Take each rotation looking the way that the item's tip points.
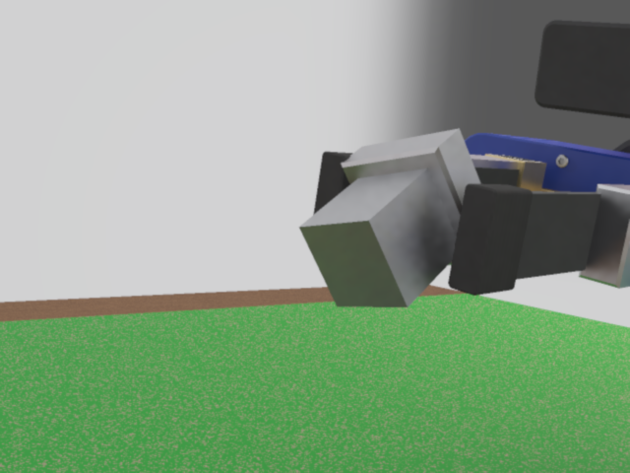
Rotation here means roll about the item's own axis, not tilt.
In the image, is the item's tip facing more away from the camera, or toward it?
toward

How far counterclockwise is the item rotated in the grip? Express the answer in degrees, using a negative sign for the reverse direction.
-16

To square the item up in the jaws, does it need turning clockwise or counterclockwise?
counterclockwise
